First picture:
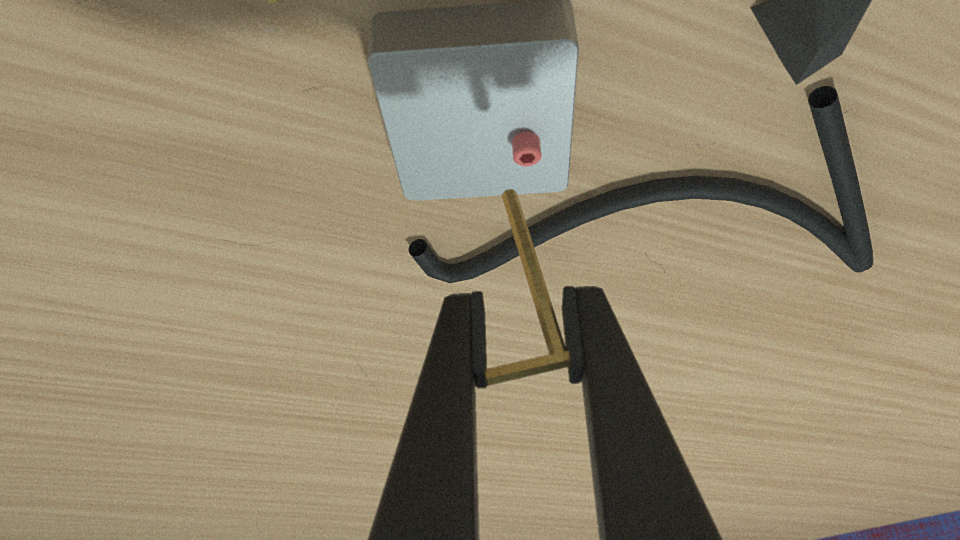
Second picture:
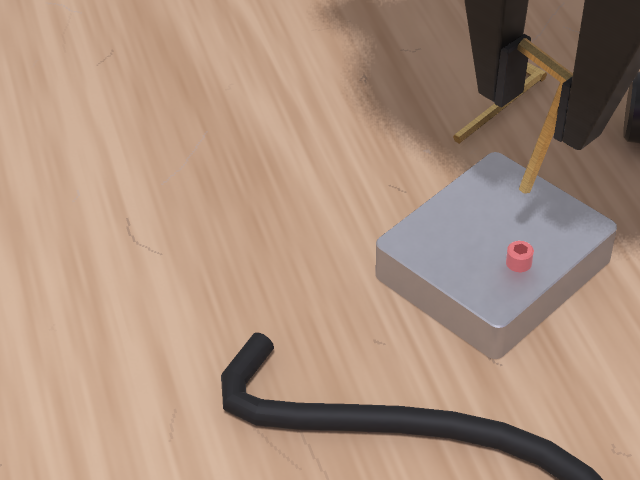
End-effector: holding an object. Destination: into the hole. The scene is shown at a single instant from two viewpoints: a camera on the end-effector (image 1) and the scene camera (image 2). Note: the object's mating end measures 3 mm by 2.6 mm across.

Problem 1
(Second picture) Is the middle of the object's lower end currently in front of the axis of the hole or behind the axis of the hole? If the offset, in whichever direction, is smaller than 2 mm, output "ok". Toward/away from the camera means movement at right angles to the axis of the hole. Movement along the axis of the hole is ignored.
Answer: behind
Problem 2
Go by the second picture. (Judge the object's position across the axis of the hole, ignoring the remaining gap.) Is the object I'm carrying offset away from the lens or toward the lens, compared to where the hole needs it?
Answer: It's offset away from the lens.
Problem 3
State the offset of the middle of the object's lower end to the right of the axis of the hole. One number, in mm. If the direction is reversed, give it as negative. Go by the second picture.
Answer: -0.8
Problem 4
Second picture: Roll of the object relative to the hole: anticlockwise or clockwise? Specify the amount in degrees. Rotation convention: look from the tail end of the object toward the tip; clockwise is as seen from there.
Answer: 0 deg
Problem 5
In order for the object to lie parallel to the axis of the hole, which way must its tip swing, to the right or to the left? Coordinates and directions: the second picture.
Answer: right
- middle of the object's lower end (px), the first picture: [508, 192]
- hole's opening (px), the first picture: [527, 158]
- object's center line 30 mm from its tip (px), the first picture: [550, 327]
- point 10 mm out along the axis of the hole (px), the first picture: [530, 196]
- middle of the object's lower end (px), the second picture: [524, 189]
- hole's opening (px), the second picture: [520, 249]
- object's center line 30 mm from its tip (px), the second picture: [560, 99]
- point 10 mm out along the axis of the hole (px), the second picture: [524, 218]
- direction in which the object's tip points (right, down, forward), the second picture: [-0.12, 0.59, 0.80]
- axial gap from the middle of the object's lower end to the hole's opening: 12.6 mm
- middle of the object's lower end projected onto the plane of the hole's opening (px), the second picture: [519, 227]
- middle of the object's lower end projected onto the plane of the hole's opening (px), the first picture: [505, 143]
